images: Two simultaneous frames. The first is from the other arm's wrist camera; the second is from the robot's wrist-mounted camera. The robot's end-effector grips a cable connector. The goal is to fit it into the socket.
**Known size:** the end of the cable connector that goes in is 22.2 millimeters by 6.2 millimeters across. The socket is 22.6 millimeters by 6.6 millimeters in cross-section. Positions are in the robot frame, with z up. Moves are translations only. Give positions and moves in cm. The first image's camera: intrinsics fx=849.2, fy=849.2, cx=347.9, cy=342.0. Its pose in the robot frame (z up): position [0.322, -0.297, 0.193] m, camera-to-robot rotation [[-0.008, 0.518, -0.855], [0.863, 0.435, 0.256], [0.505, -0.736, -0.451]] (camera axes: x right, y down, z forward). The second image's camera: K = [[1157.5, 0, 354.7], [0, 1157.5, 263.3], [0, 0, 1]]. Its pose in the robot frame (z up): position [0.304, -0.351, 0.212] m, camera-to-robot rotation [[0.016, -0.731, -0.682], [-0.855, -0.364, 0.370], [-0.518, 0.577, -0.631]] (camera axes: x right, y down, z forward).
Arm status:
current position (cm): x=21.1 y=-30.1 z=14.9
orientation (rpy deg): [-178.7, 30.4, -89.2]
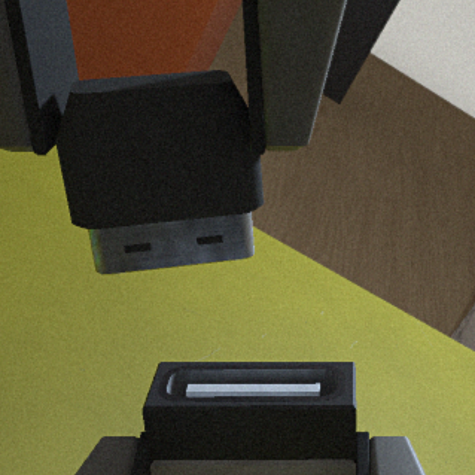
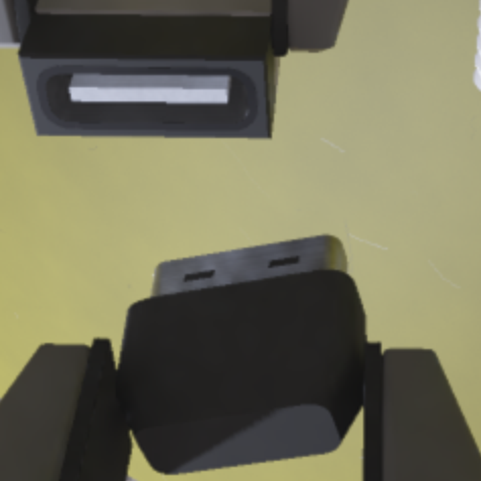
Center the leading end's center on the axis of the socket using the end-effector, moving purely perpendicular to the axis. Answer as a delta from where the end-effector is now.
x=1.5 y=1.0 z=0.6
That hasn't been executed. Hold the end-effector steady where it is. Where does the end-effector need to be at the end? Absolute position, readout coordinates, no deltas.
x=21.1 y=-30.1 z=14.9
